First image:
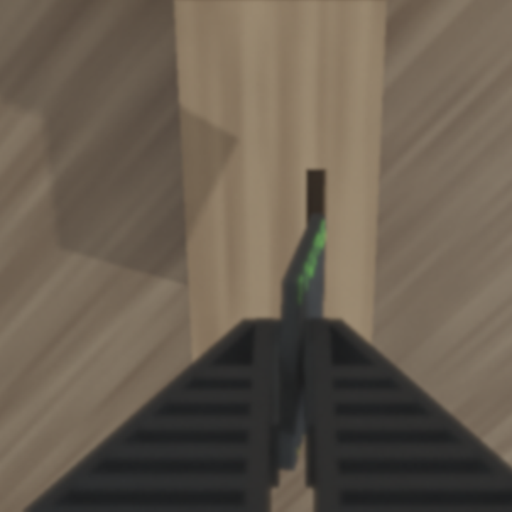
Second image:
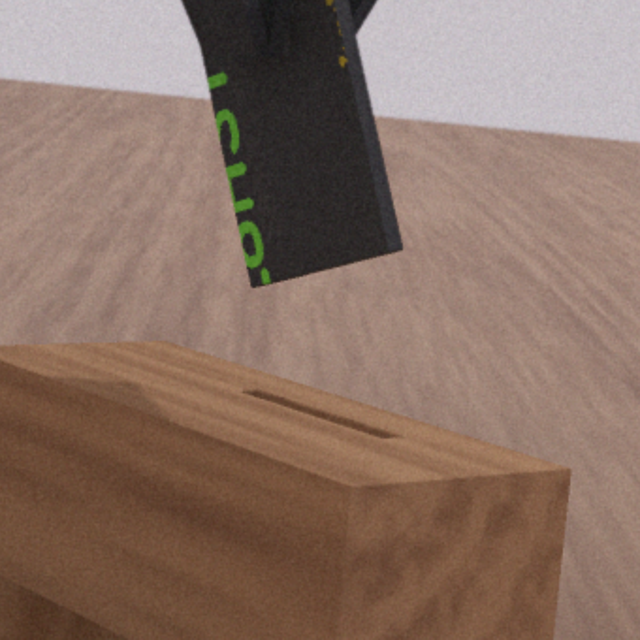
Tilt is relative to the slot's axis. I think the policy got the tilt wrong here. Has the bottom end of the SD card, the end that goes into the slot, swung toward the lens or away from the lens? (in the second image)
toward
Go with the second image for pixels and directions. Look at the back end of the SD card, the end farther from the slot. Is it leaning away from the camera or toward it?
Away
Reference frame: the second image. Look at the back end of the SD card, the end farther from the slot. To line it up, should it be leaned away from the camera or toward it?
Toward it
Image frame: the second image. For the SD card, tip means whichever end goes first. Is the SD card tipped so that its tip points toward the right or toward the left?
Its tip points toward the right.
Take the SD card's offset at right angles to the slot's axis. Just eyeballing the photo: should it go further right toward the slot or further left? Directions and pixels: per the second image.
It should go further right.
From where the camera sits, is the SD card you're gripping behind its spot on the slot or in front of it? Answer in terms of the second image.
Behind
